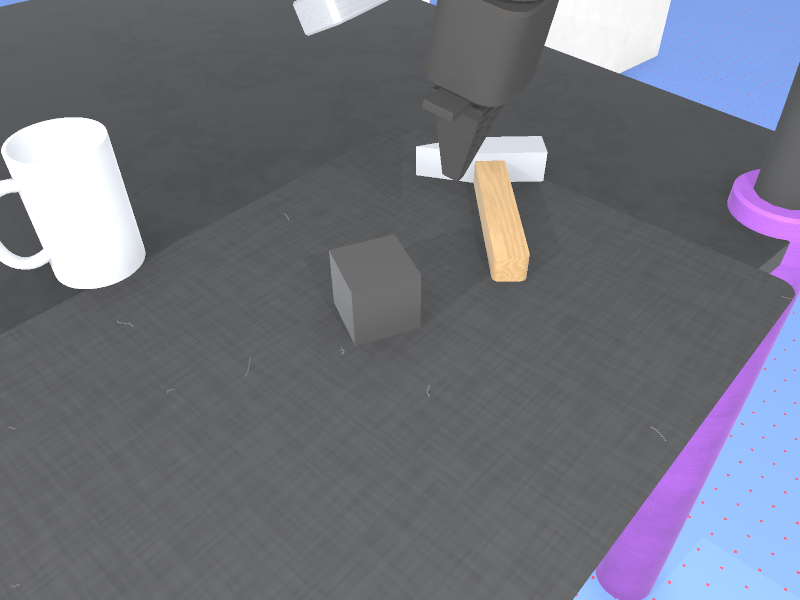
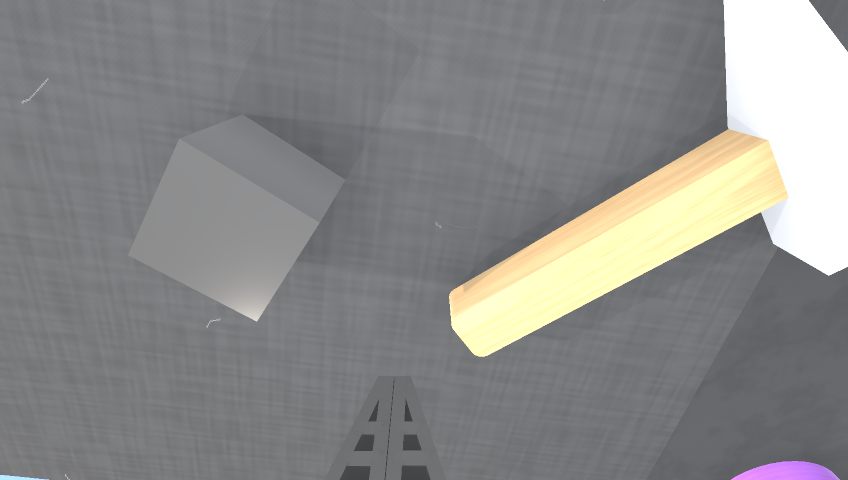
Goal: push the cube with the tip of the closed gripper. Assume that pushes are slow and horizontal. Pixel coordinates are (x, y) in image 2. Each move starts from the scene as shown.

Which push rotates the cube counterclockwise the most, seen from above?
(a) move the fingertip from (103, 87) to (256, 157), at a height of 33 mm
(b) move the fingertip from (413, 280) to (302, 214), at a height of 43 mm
(b)

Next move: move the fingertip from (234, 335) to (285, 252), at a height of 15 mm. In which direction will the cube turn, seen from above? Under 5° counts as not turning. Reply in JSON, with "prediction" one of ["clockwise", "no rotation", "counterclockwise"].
{"prediction": "counterclockwise"}

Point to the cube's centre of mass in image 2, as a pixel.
(249, 213)

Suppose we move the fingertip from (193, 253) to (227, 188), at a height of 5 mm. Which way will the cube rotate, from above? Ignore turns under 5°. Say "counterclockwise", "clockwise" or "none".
clockwise

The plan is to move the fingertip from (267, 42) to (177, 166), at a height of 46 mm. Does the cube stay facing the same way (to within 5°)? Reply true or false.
false

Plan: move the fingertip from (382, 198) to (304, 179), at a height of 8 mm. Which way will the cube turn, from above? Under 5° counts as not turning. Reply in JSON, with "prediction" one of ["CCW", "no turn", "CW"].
{"prediction": "CCW"}

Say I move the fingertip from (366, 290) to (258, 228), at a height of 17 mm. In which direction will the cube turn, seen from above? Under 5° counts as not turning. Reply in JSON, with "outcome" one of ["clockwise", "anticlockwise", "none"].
{"outcome": "clockwise"}

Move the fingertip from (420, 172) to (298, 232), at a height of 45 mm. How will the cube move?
It slides, and turns clockwise by about 10° (seen from above).

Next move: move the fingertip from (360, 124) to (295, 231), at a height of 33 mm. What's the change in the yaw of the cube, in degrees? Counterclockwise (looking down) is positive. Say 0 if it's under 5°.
-40
